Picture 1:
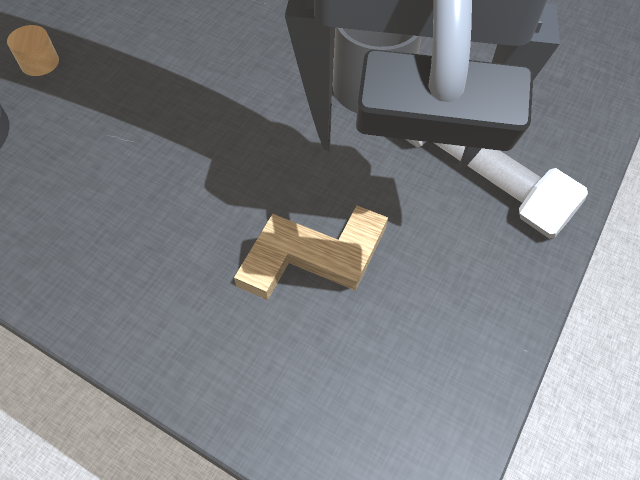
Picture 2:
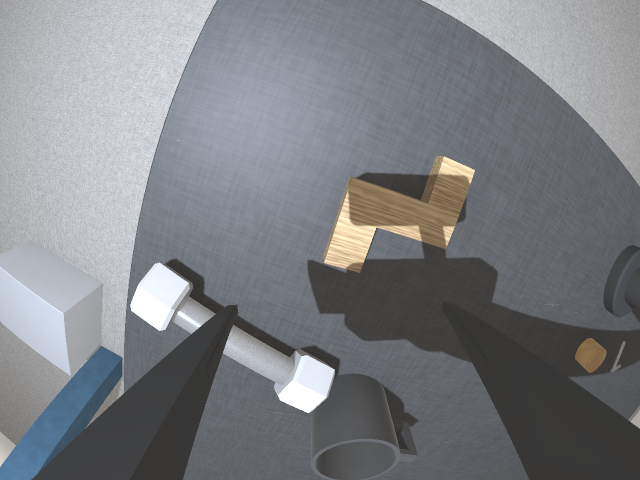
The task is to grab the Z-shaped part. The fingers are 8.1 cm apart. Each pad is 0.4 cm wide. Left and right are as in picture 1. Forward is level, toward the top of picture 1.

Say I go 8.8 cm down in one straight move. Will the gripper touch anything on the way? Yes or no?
No
